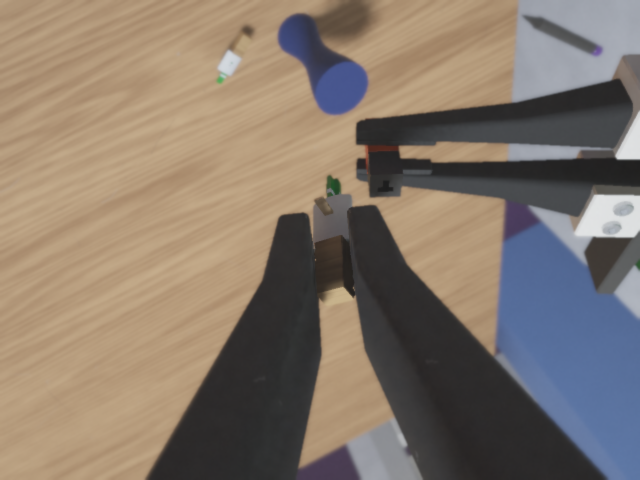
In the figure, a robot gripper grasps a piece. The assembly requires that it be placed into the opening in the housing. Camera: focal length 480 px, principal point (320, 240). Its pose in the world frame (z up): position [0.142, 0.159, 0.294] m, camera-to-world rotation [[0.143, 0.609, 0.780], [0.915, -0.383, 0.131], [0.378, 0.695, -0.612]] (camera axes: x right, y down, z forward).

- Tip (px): (331, 178)
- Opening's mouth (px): (385, 186)
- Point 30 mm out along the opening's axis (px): (397, 280)
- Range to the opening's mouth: 12.8 cm
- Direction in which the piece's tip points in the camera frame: [-0.01, -0.80, 0.61]

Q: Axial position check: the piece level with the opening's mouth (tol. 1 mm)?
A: Yes
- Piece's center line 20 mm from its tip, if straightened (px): (332, 238)

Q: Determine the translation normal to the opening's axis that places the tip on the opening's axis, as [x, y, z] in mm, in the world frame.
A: [5.4, 12.7, 5.3]

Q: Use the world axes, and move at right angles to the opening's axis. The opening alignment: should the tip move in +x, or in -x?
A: +x

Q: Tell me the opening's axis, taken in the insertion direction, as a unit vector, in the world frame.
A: [0.02, 0.38, -0.93]

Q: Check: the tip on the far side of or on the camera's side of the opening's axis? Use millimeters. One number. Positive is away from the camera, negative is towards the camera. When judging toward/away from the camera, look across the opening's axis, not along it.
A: -5

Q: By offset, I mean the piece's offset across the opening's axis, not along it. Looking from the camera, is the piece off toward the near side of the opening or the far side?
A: Near side

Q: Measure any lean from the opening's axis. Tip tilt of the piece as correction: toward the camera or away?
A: As correction, the tip should be tilted 2° away from the camera.

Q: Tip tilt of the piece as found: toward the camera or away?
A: As found, the tip is tilted 2° toward the camera.

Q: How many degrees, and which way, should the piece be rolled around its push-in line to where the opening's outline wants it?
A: 23° clockwise.

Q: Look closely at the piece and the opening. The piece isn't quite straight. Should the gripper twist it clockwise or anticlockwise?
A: clockwise
